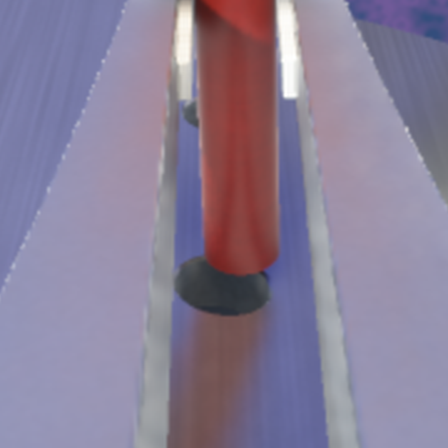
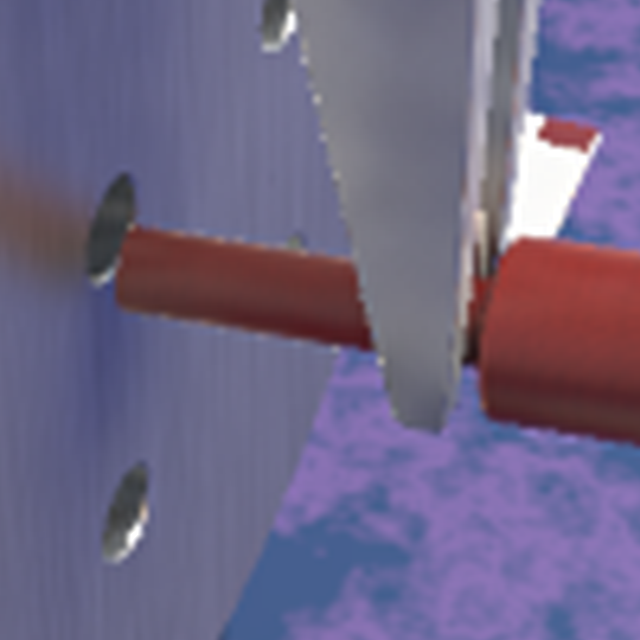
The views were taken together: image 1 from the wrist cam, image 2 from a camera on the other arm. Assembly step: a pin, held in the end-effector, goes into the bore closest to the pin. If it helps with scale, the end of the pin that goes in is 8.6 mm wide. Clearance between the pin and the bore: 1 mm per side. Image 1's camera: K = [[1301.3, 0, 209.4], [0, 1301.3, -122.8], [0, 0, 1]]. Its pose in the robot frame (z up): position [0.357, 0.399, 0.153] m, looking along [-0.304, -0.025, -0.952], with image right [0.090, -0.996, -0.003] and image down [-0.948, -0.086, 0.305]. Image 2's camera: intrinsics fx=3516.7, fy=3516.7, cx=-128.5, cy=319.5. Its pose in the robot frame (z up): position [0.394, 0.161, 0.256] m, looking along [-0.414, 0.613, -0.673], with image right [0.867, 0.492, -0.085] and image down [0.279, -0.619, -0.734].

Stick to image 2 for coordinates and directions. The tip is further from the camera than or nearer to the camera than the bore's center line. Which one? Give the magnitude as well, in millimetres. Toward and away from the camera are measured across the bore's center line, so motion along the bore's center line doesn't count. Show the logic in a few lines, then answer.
Image 2: tip at (130, 268), bore at (112, 228)
Image 1: tip at (242, 250), bore at (222, 283)
Let g be the gap along the axis, d the offset away from image 2's camera, and s the offset downward in image 2
s ≈ 3.2 mm
In image 2 it looks 2.8 mm out along the axis: 0.93 g + 0.36 d = 2.8
In image 1 it looks 1.7 mm across the axis (right is positive): -0.75 d + 0.66 s = 1.7
Solving: g = 2.8 mm, d = 0.5 mm
=> Further, 0.5 mm
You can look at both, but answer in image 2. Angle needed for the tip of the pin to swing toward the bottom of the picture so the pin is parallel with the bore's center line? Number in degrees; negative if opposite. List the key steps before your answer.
Tip at (130, 268)
30 mm back along its center line: (428, 316)
If it were straight, that would be at (415, 355)
The difference has a component of 41.7 px toward the top of the picture
At about 10.59 px/mm, that's 41.7 / 10.59 = 3.9 mm
Its back end leans asin(3.9 / 30) = 7° that way, so its tip points toward the bottom of the picture
=> -7
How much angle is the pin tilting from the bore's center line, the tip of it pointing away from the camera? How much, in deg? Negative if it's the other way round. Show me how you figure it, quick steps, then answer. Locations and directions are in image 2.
If it were straight, the pin would be seen about 69° from end-on
It's seen about 72° from end-on
Its back end leans 72 - 69 = 3° further from the camera, so its tip points nearer to the camera
=> -3
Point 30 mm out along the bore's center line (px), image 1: (249, 40)
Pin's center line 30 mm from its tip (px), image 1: (235, 13)
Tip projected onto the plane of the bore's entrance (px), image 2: (104, 260)
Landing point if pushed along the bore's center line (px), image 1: (239, 271)
